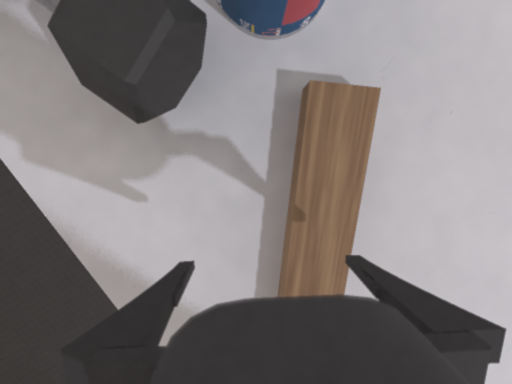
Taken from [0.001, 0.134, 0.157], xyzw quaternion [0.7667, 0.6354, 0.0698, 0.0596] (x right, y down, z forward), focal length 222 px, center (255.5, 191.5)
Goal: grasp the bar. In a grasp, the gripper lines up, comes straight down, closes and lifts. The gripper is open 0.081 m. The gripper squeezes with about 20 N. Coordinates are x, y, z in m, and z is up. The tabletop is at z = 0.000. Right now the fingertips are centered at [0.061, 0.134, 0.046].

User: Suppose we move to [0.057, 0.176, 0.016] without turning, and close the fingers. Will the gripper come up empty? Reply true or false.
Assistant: false

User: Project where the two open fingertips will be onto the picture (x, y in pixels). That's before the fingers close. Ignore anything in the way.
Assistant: [265, 224] and [385, 220]
